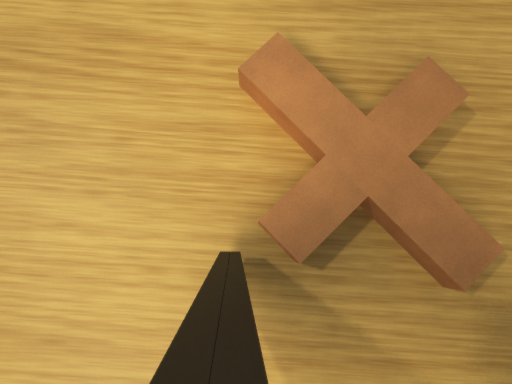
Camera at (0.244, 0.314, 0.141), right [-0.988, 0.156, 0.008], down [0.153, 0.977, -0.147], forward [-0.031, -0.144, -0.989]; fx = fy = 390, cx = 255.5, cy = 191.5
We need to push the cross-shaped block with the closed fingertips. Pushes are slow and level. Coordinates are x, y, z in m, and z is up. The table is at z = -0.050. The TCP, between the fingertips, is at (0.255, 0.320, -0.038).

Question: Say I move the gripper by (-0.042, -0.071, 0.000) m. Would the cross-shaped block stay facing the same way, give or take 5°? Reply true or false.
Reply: false

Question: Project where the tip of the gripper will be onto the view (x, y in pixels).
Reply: (296, 102)

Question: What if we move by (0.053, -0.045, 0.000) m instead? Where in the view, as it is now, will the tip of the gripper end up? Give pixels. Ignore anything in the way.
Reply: (102, 186)
